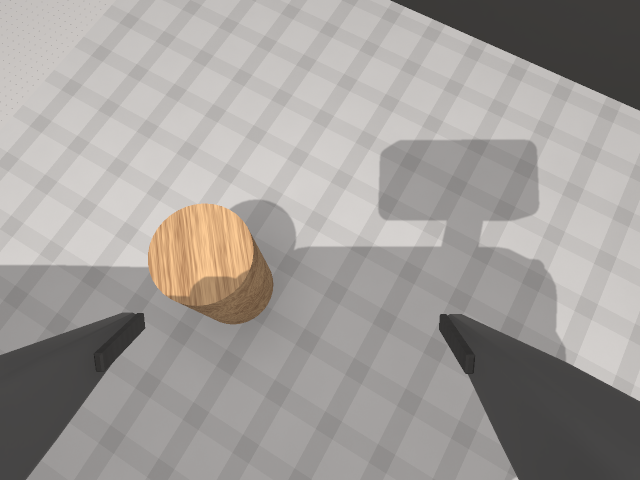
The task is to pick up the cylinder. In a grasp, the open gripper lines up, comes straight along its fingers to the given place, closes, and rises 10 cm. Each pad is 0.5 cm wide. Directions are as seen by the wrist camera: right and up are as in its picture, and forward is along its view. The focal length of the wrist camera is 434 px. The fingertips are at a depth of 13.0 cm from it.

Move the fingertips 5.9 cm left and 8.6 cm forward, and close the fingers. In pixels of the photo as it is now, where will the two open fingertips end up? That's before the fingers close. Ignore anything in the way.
[95, 288] and [271, 288]

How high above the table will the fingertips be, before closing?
5.7 cm

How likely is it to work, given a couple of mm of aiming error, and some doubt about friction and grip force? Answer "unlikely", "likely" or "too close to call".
too close to call

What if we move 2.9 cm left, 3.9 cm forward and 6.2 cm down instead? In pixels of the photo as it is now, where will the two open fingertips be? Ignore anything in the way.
[109, 461] and [336, 463]

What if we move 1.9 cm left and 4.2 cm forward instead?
[139, 300] and [360, 301]

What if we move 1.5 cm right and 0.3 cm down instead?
[194, 331] and [488, 332]

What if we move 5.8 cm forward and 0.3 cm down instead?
[198, 303] and [401, 303]

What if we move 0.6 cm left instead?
[126, 320] and [419, 321]

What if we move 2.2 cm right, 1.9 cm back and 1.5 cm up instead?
[202, 277] and [548, 278]

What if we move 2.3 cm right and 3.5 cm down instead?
[221, 438] and [516, 440]
